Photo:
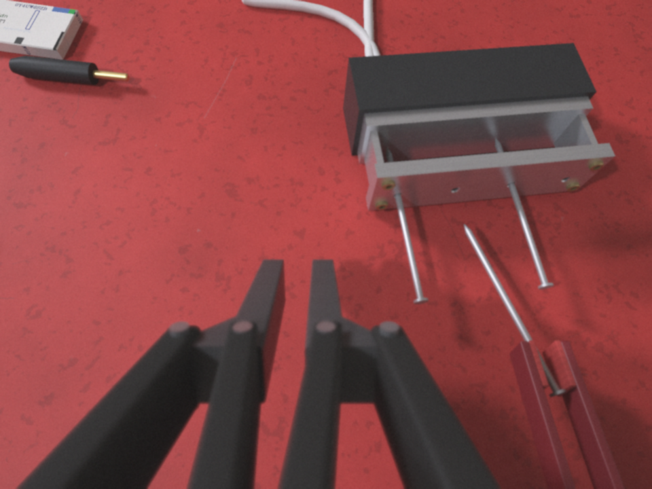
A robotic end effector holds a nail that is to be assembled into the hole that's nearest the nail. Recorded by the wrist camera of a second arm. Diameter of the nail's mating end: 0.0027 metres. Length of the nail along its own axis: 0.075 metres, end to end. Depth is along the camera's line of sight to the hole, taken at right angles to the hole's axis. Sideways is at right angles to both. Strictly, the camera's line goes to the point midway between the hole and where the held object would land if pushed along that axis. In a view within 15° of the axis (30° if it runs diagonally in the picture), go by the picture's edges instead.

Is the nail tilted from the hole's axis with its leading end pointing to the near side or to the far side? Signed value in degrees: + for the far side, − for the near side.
4

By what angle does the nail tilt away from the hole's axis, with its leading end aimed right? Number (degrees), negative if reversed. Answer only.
-12

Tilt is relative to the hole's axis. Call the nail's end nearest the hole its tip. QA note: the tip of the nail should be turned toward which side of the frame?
Right

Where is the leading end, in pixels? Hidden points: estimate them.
(464, 224)

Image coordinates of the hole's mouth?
(455, 190)

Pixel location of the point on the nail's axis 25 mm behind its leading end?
(491, 273)

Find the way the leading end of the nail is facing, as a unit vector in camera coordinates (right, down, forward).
[-0.29, -0.82, 0.49]

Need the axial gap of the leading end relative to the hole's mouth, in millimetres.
17.0

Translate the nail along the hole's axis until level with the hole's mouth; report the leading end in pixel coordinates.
(454, 190)

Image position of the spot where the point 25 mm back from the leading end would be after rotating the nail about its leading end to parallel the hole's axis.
(479, 278)

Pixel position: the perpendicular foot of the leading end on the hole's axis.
(464, 223)

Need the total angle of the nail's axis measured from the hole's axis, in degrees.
12
